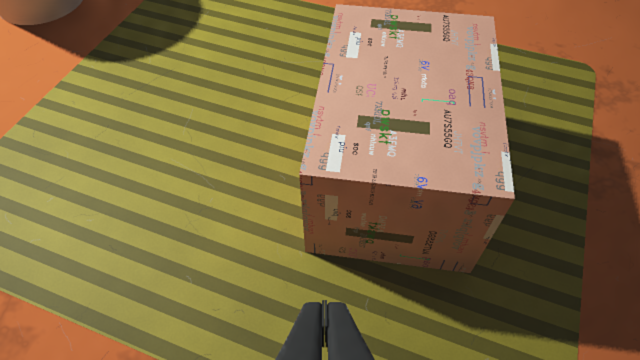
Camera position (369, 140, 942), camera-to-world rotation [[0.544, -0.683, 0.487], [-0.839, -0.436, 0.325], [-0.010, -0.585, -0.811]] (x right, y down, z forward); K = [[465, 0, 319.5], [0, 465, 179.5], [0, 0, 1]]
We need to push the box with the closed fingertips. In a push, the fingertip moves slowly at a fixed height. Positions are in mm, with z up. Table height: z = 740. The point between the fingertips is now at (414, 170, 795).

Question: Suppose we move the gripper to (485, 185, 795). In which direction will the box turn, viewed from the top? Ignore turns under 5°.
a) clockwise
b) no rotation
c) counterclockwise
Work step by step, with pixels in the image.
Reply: The push goes from (324, 310) to (387, 149).
In the image, it goes mostly up.
The center of mass is at (400, 133). Projected to the push's height, it's at (407, 98).
The push's line passes through the center of mass.
Pushing up, through the center of mass, slides it with almost no turn.
Answer: b

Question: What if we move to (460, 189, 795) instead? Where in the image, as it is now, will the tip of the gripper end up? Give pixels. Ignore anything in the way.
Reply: (346, 188)

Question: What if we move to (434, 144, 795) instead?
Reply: (424, 302)

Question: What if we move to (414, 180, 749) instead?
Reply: (303, 336)

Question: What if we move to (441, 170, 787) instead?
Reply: (363, 259)

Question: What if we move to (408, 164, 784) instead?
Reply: (329, 345)

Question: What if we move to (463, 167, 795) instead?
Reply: (401, 207)

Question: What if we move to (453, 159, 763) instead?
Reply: (398, 275)

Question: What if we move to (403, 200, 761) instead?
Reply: (245, 325)
